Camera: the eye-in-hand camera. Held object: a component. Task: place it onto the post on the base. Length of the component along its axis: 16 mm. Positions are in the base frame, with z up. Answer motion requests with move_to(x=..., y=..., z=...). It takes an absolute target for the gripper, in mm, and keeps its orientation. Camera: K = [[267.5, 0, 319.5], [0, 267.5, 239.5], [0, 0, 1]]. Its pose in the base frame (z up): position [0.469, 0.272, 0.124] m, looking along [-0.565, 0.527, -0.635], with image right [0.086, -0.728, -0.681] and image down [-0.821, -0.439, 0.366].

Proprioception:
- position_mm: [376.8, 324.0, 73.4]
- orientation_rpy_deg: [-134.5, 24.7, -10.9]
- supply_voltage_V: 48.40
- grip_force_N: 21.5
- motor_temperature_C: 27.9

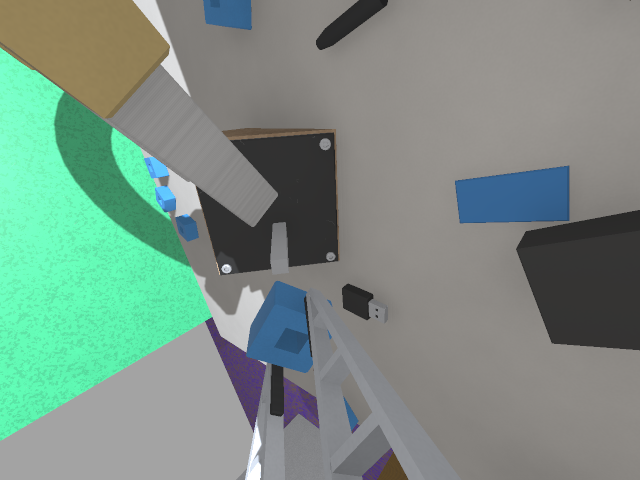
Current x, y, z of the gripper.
[376.8, 324.0, 73.4]
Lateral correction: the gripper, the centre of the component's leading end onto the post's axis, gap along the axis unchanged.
move_to(x=389.5, y=328.7, z=75.9)
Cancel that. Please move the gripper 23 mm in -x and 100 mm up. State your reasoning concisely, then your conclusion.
Now at [376.8, 324.0, 73.4]
Move by [-23.0, 0.0, 100.0]
x: 376.8 - 23.0 = 353.8
y: 324.0 + 0.0 = 324.0
z: 73.4 + 100.0 = 173.4
=> move_to(x=353.8, y=324.0, z=173.4)
